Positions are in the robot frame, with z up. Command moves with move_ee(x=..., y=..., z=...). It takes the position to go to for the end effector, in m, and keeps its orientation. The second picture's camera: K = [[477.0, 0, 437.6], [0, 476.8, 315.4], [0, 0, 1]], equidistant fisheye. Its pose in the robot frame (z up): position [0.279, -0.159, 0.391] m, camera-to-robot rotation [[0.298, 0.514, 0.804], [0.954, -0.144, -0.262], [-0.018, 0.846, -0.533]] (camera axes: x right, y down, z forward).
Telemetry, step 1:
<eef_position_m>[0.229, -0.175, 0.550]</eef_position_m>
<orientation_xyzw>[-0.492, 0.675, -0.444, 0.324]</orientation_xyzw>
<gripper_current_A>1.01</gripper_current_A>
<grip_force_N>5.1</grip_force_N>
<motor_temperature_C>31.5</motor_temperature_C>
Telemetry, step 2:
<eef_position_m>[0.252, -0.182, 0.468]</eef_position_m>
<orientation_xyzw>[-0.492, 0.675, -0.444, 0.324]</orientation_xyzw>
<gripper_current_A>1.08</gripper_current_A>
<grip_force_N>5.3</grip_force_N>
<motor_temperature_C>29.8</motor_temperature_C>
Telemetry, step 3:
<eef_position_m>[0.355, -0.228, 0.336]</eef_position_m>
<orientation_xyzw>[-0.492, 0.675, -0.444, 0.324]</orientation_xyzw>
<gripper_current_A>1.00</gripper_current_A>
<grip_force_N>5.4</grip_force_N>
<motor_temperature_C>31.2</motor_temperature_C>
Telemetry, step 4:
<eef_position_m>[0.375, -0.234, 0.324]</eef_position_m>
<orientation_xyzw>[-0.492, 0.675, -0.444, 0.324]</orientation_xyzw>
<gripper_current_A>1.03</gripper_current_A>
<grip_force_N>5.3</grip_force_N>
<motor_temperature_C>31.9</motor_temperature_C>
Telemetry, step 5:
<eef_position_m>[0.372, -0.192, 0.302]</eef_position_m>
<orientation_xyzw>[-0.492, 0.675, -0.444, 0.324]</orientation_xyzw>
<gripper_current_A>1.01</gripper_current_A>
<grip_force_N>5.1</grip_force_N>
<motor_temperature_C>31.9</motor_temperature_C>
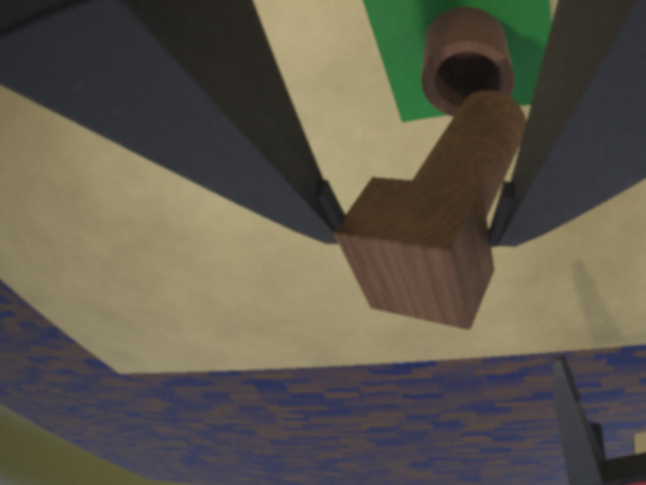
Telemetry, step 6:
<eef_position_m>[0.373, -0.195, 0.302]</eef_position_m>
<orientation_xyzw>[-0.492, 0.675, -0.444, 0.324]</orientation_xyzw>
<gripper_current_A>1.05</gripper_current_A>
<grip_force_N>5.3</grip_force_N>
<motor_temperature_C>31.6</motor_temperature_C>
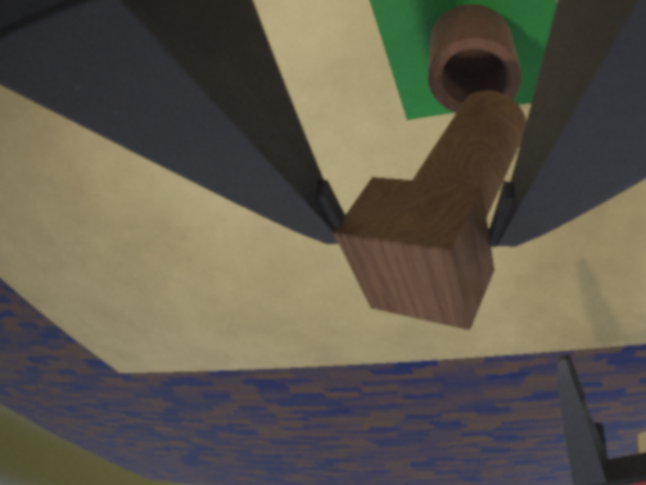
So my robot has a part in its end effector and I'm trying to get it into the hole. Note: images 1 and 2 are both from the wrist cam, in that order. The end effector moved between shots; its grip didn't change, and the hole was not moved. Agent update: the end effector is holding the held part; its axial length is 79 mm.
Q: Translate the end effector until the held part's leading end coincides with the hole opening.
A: move_ee(x=0.375, y=-0.201, z=0.265)
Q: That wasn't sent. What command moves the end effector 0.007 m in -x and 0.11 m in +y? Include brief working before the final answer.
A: Now at [0.373, -0.195, 0.302]
Move by [-0.007, 0.110, 0.000]
x: 0.373 - 0.007 = 0.366
y: -0.195 + 0.110 = -0.085
z: 0.302 + 0.000 = 0.302
Answer: move_ee(x=0.366, y=-0.085, z=0.302)
